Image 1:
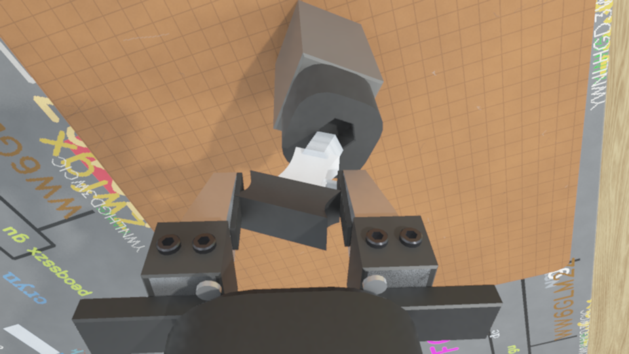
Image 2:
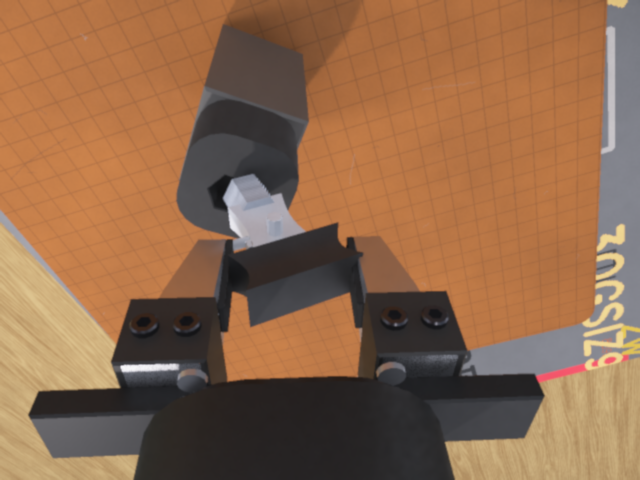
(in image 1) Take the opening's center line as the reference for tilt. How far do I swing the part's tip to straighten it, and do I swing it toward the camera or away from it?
6°, toward the camera

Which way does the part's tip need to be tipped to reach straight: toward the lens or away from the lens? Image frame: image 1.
Toward the lens, by 6°.

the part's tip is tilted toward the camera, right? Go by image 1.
no

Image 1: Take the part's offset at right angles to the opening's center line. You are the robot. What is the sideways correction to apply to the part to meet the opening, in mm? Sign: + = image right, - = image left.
+5 mm

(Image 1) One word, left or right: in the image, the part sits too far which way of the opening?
left

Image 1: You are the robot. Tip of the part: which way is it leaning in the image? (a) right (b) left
a

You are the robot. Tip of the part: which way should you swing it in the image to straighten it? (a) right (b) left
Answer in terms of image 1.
b

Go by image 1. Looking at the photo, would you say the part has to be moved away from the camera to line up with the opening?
No

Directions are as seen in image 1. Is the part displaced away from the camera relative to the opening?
Yes

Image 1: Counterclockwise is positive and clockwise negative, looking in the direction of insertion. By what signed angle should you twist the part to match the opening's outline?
-21°

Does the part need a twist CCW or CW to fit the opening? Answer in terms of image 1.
It needs a 21° twist CW.

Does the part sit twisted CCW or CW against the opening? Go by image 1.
It sits twisted 21° CCW.
